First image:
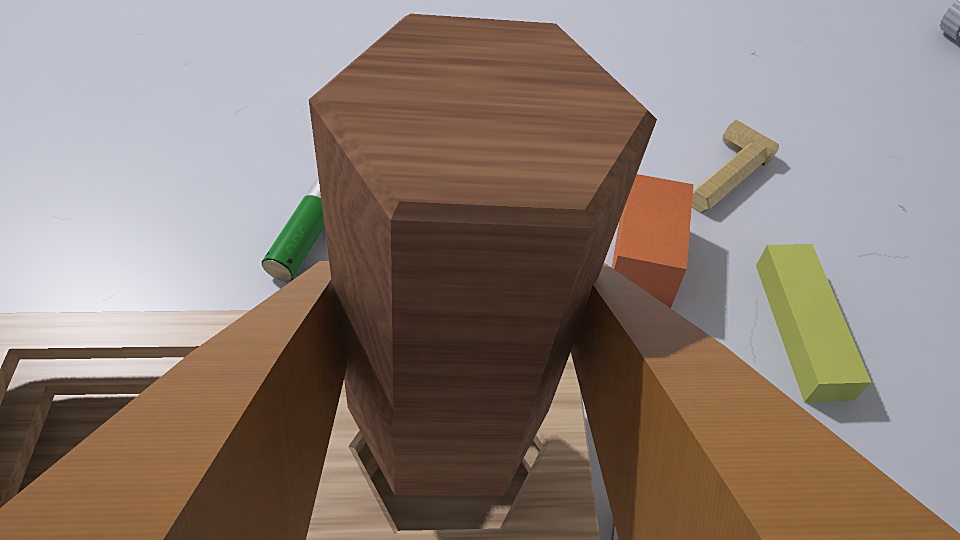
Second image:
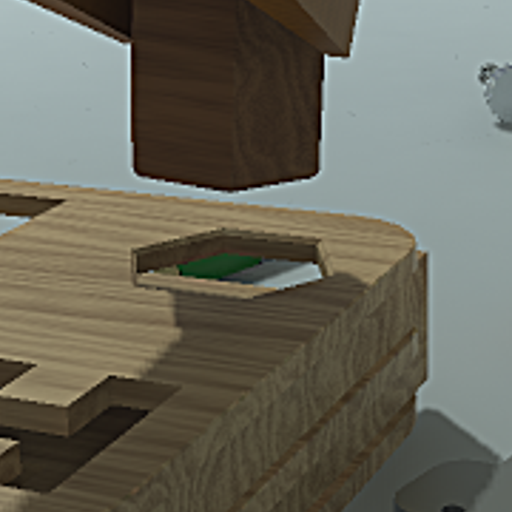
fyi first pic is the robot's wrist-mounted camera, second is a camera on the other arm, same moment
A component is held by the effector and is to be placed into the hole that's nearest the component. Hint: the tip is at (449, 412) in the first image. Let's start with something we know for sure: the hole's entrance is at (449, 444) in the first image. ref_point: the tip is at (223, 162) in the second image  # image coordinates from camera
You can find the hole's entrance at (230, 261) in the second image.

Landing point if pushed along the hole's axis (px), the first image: (450, 453)
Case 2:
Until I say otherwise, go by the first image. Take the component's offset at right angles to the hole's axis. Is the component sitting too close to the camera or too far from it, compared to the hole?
Too close
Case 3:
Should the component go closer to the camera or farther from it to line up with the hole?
Farther
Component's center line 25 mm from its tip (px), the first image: (458, 340)
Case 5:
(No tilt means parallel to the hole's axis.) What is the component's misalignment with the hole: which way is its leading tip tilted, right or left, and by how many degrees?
Left, 4 degrees
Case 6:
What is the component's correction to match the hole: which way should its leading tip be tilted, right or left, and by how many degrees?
Right, 4 degrees
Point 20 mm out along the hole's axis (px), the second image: (226, 154)
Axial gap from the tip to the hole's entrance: 19.0 mm
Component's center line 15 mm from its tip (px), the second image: (225, 79)
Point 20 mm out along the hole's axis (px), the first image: (447, 399)
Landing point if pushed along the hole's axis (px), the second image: (227, 265)
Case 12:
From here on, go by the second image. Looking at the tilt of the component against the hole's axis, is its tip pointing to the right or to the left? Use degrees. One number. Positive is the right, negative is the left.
-4
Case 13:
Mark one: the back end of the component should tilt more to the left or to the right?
left
